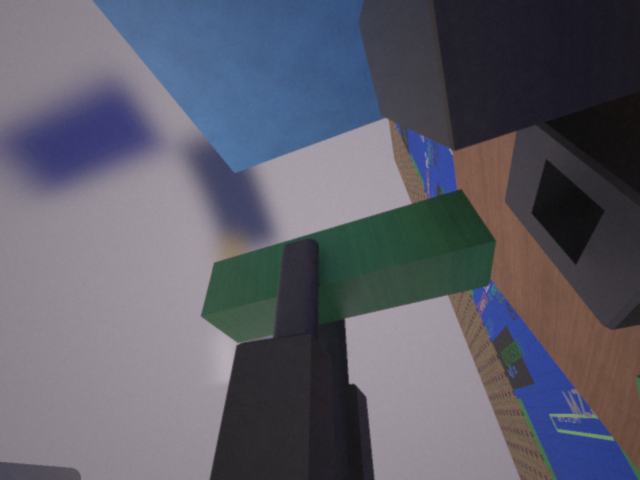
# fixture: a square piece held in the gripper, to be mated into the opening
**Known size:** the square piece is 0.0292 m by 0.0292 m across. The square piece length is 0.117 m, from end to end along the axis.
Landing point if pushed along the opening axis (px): (563, 214)
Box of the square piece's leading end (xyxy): [460, 188, 496, 285]
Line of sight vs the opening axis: 62°
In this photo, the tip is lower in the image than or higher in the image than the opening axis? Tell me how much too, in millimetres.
Lower, 1 mm
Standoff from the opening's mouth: 32 mm
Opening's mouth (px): (561, 212)
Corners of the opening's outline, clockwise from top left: (546, 158), (604, 210), (575, 265), (531, 213)
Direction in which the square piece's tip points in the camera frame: [0.94, -0.27, -0.20]
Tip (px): (475, 237)
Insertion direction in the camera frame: [0.94, -0.27, -0.20]
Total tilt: 0°
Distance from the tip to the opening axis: 1 mm
